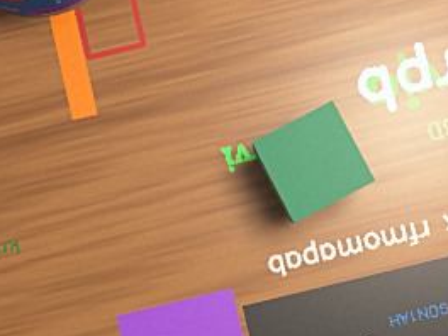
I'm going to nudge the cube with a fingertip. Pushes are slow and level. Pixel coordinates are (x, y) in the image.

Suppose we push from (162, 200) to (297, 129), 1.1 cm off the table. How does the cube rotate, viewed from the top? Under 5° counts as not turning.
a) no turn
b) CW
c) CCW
b
